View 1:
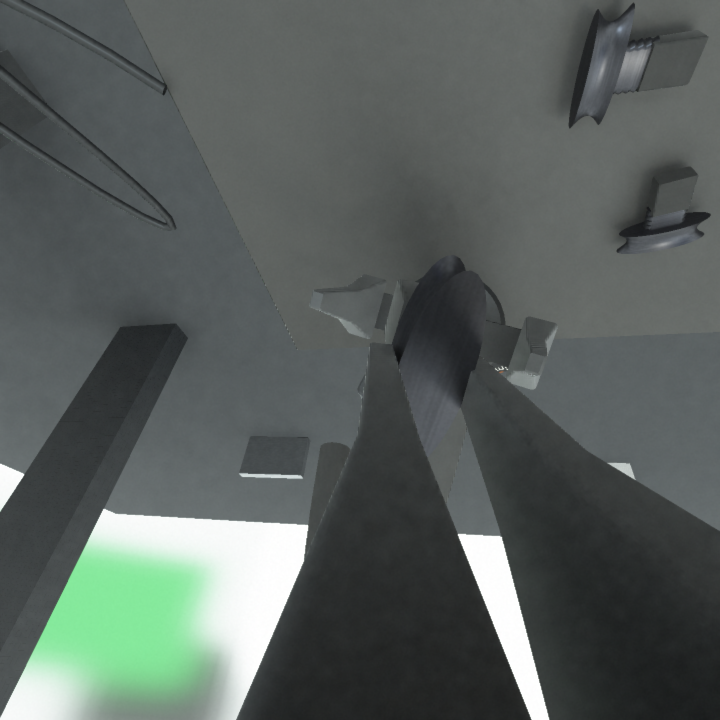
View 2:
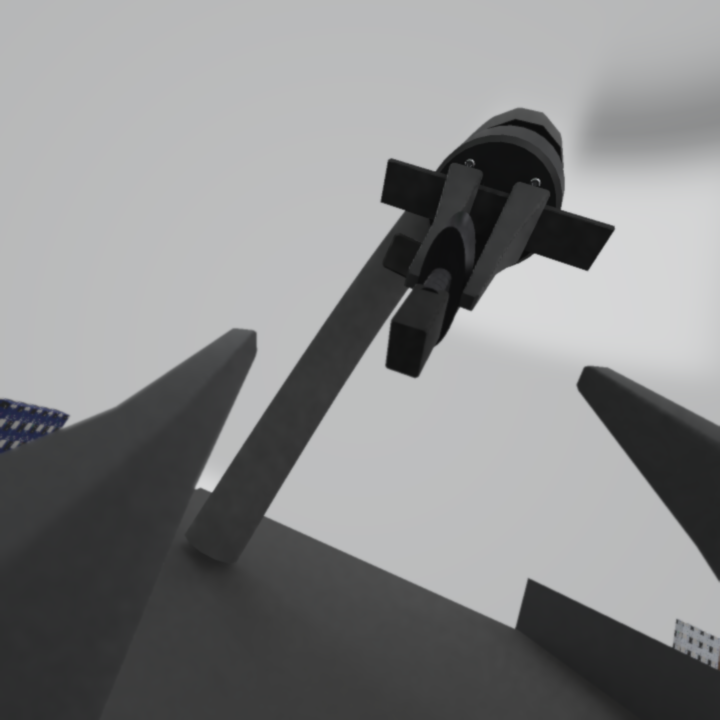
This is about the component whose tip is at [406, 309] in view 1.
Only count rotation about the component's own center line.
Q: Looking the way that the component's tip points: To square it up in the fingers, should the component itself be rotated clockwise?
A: no
